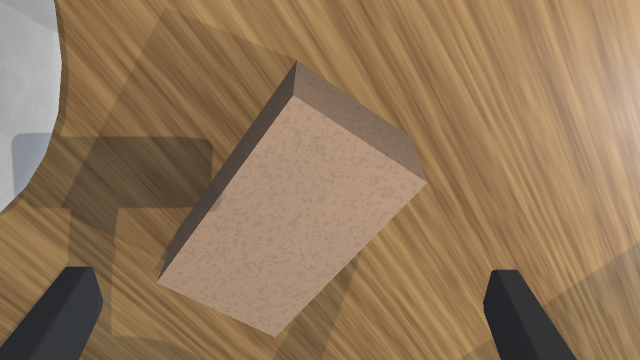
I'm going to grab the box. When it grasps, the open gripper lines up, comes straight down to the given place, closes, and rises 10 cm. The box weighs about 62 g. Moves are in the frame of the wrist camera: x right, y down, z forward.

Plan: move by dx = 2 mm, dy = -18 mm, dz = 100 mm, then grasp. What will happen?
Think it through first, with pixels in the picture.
Open fingertips: (200, 199) and (417, 201)
Their height above the table: 8 mm
Way in: a finger hits the box at (180, 250).
Answer: A finger hits the box on the way in.

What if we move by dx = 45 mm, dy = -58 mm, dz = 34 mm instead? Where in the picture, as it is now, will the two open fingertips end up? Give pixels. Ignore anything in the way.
(283, 84) and (589, 88)

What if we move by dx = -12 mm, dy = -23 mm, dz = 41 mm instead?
(116, 192) and (410, 195)
